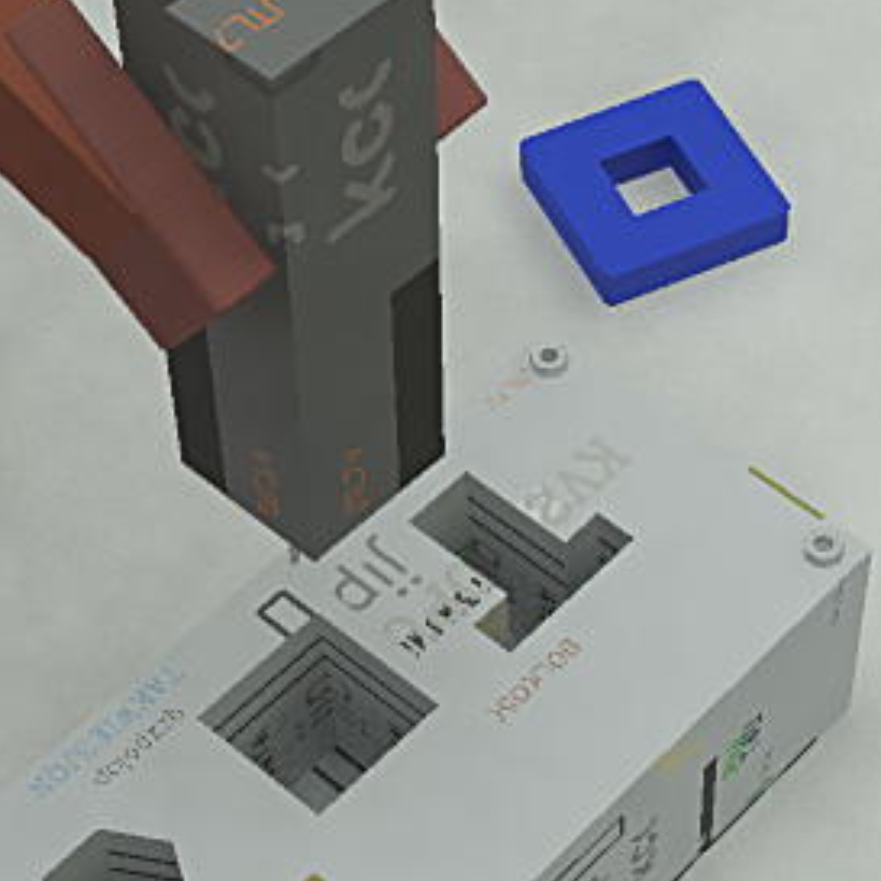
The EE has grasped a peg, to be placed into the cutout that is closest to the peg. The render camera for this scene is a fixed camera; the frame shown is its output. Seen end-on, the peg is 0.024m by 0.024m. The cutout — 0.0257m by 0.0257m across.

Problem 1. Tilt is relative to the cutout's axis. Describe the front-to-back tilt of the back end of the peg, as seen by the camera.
Leaning away from the camera

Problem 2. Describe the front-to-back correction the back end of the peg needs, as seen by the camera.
Leaning toward the camera

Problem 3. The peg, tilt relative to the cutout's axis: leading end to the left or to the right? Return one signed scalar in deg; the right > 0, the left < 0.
-2

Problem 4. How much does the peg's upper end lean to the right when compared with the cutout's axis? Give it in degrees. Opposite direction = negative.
+2

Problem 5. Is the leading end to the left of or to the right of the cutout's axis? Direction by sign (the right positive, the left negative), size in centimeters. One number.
+0.48

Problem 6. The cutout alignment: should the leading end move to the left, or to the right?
left

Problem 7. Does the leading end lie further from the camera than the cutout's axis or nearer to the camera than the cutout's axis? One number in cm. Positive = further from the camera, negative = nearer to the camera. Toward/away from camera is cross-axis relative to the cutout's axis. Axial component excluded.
-0.21

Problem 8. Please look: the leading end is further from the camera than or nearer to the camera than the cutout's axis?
nearer
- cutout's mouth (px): (318, 711)
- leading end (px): (313, 459)
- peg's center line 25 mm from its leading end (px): (302, 326)
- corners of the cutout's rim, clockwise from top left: (196, 717), (317, 612), (439, 705), (318, 816)
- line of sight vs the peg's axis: 40°
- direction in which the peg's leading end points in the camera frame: [-0.03, 0.56, 0.83]
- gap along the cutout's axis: 6.23 cm
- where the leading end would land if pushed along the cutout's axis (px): (351, 718)
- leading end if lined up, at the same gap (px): (275, 451)
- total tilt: 3°
